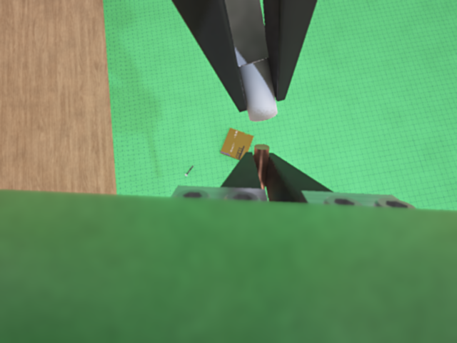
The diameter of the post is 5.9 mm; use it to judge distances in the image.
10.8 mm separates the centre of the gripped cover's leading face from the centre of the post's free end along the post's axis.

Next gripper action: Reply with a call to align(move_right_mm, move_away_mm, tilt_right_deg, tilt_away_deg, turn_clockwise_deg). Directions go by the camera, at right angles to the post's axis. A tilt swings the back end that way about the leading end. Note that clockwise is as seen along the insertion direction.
align(0.5, -3.4, 16, 3, 0)
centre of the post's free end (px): (261, 146)
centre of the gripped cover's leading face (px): (263, 116)
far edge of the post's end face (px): (262, 143)
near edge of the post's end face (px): (261, 149)
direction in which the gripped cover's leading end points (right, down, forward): [0.27, 0.84, 0.47]
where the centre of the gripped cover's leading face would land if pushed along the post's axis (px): (260, 143)
